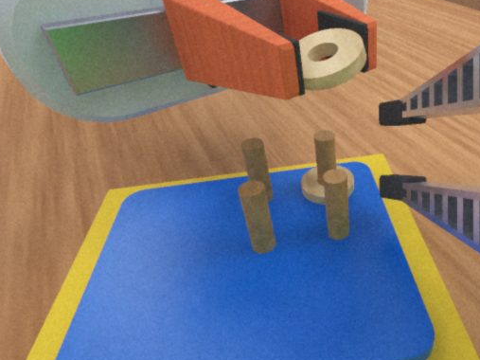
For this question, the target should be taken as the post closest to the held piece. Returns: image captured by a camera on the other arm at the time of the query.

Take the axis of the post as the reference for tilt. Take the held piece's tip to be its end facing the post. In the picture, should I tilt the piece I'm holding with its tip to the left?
Yes
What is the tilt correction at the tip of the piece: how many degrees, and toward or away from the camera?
13° toward the camera
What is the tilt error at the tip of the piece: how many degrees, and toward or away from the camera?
13° away from the camera
